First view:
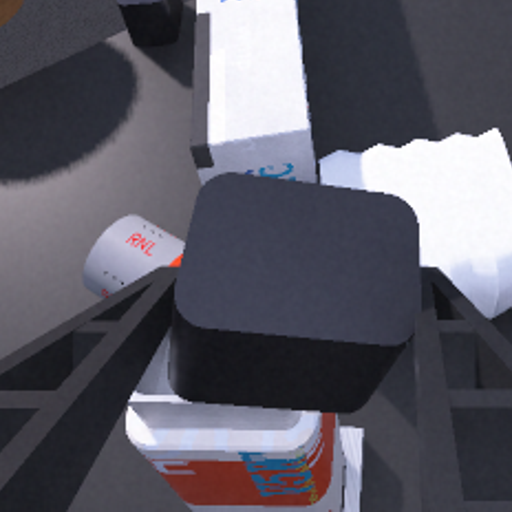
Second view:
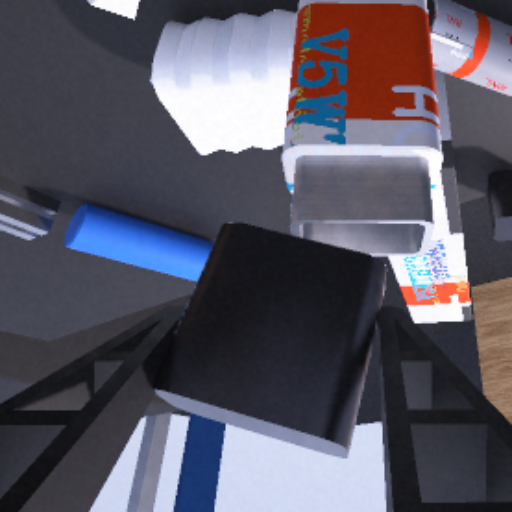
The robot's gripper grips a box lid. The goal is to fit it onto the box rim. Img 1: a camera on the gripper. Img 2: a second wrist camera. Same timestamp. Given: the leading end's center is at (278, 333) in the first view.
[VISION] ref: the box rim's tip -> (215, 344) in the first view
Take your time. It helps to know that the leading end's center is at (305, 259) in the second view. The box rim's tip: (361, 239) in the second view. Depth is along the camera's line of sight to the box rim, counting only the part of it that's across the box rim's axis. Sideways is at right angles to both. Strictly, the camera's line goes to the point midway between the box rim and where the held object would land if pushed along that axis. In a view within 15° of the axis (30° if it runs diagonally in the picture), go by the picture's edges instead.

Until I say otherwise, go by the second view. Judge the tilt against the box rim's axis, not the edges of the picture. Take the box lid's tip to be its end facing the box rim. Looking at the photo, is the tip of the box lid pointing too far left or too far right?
It's pointing too far right.

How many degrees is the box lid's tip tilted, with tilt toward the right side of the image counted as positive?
14°

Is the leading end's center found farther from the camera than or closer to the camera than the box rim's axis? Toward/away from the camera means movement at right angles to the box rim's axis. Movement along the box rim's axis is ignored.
Farther

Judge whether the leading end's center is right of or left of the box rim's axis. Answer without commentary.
Left

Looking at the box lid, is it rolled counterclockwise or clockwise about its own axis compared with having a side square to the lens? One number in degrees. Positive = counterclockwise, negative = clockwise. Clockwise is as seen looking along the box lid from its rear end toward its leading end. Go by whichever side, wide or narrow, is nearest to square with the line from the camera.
11
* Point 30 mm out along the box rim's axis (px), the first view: (177, 258)
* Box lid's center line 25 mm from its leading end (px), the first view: (303, 262)
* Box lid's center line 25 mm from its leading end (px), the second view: (258, 405)
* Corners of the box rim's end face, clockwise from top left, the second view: (288, 220), (436, 221), (426, 256), (295, 255)
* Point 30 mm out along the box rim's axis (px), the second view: (361, 418)
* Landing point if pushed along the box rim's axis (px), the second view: (307, 239)
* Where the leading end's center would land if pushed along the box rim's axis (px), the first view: (281, 343)
